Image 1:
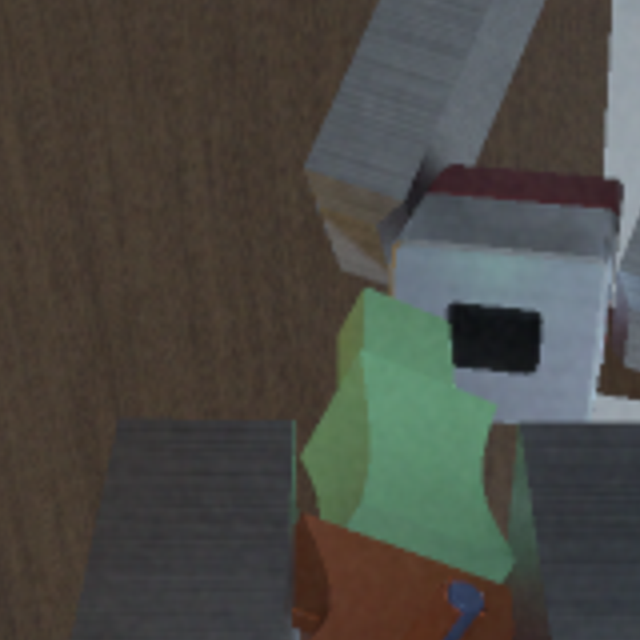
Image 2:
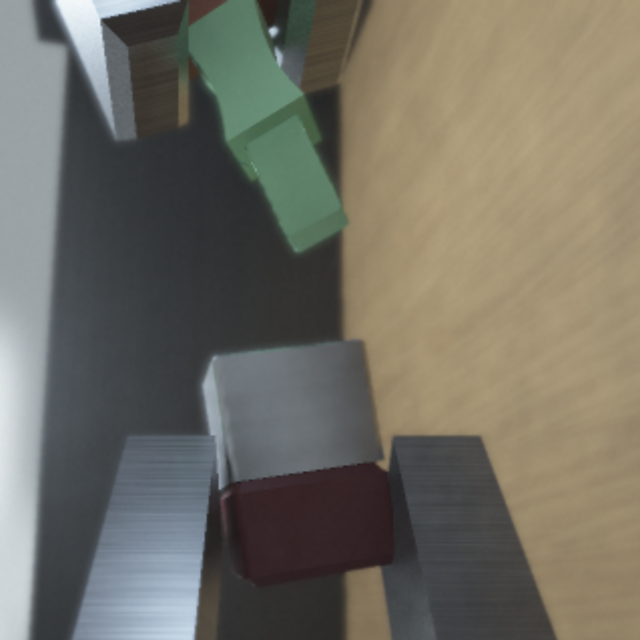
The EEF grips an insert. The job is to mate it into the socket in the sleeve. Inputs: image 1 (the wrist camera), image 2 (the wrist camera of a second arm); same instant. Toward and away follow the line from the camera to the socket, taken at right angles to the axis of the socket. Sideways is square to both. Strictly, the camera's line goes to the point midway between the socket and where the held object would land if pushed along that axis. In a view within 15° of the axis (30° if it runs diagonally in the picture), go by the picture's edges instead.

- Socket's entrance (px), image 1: (492, 338)
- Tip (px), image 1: (393, 327)
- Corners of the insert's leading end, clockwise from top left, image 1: (364, 284), (451, 320), (422, 369), (336, 334)
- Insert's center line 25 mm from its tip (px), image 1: (402, 567)
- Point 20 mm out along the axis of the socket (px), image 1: (452, 448)
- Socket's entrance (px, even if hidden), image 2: (278, 361)
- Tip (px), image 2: (319, 231)
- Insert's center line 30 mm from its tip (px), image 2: (215, 15)
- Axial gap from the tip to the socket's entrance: 12.5 mm
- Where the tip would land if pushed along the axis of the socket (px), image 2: (337, 344)
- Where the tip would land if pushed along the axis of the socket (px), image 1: (424, 270)

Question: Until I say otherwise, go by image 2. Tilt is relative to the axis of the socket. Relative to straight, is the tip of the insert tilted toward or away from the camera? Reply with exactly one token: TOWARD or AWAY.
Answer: TOWARD

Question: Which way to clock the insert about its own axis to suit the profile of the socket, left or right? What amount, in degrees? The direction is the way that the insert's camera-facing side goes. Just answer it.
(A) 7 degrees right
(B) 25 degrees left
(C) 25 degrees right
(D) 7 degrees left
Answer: C

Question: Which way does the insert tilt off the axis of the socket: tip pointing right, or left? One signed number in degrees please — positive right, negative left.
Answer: 15

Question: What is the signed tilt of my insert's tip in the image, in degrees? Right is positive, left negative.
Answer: 15°

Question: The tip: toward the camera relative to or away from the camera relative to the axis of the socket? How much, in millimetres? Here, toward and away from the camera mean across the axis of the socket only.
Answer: Toward, 3.5 mm

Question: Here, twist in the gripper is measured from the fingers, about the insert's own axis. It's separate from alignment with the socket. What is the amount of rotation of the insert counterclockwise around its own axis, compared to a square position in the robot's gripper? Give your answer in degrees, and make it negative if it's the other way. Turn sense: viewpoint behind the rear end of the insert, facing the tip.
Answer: -25

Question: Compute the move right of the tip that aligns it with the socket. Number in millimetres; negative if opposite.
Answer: -6.7
